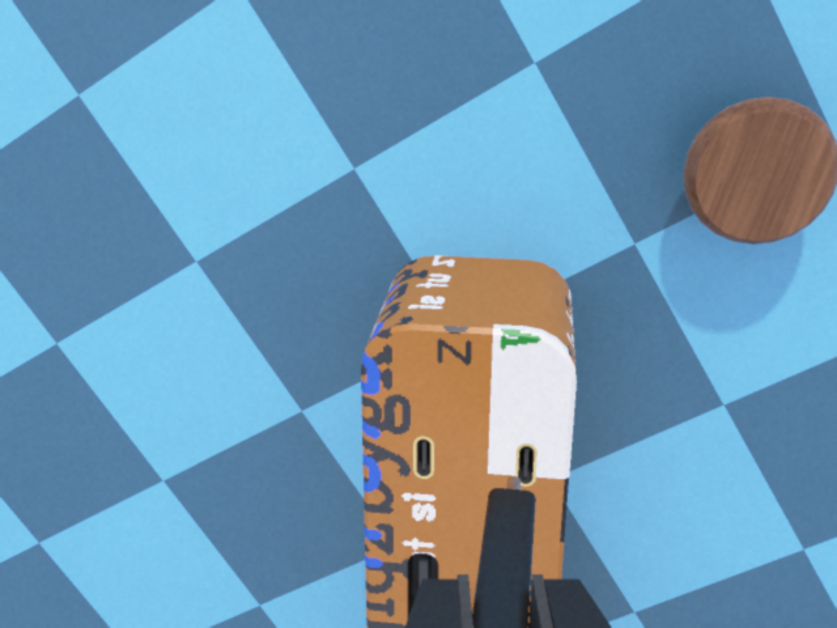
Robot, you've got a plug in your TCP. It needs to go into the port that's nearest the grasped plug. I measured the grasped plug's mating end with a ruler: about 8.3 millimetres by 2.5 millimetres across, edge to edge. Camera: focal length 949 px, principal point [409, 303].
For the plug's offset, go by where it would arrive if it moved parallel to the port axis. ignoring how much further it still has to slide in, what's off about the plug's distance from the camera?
it's too close

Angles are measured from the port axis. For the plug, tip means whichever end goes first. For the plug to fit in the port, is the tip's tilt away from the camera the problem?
No

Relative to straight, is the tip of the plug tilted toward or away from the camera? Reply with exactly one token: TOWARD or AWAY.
TOWARD

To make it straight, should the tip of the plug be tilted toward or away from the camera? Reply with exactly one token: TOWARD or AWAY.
AWAY

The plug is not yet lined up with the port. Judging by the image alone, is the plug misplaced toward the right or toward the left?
Toward the left

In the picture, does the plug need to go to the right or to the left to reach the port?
It needs to go to the right.

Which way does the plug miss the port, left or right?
left
